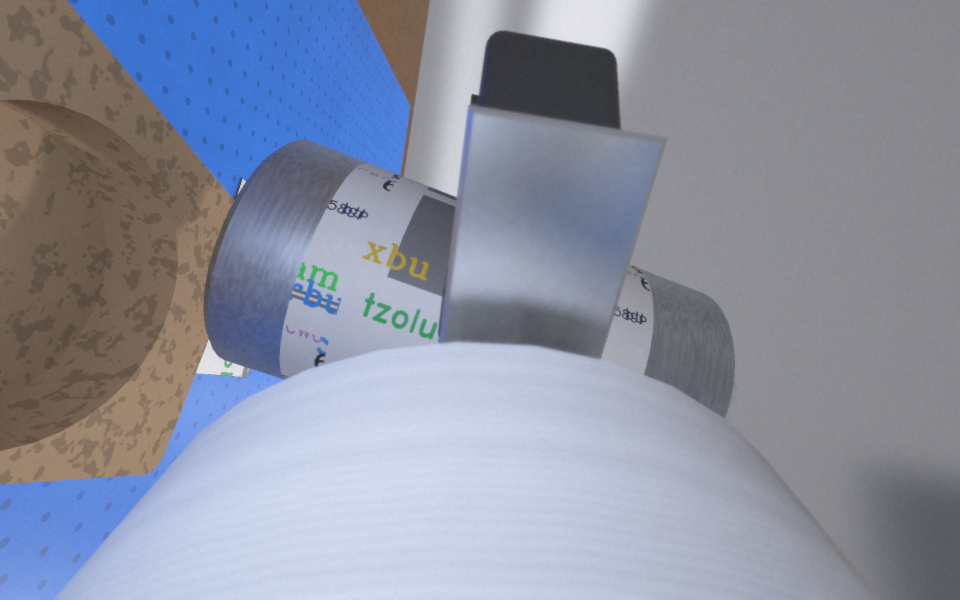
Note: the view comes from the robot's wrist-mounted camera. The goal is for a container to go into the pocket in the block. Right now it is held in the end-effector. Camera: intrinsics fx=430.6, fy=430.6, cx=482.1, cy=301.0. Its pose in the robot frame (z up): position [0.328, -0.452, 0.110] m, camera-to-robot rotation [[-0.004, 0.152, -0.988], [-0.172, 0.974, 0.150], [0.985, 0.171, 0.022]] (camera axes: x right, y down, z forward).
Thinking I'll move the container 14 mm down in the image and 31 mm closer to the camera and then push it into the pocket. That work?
No. Swing the container's back end 10° up in the image and 6° closer to the camera, pivoting on its leading end. Then make that move, and slide it straight in.
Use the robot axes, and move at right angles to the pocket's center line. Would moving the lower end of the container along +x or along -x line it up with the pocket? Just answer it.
+x
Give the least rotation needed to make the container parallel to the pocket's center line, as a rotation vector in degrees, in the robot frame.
[11, 4, 0]
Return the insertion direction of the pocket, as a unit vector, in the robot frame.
[0.00, 0.00, -1.00]
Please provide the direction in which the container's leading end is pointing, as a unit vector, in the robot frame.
[0.07, -0.19, -0.98]
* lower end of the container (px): x=270, y=249
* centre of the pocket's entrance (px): x=61, y=279
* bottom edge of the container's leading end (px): x=232, y=350
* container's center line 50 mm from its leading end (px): x=453, y=314
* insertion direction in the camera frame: [-0.99, -0.17, -0.02]
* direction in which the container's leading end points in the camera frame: [-0.93, -0.34, -0.11]
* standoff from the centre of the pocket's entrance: 22 mm
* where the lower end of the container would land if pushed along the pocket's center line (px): x=185, y=235
